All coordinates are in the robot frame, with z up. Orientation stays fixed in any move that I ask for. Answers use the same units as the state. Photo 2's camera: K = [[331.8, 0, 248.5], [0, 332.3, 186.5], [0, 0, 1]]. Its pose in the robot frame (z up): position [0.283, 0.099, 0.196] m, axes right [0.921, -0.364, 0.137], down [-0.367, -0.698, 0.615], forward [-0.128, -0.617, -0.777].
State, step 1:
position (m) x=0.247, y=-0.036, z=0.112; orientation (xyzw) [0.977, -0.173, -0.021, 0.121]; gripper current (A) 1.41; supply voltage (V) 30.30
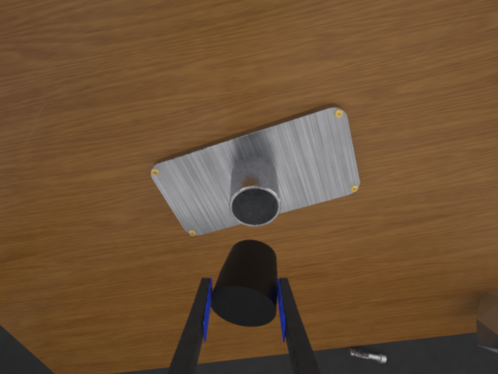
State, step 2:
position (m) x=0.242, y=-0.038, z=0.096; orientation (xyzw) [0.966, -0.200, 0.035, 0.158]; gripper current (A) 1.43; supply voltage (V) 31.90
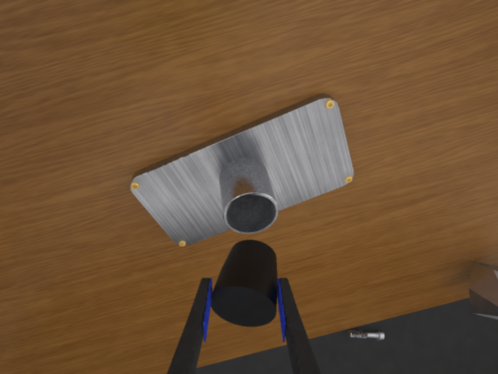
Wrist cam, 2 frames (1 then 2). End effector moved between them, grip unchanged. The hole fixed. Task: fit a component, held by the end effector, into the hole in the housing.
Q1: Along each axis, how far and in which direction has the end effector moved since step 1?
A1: x=-0.005, y=-0.002, z=-0.016
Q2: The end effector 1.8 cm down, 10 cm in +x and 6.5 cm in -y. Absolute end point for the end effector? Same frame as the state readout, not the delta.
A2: x=0.342, y=-0.103, z=0.078
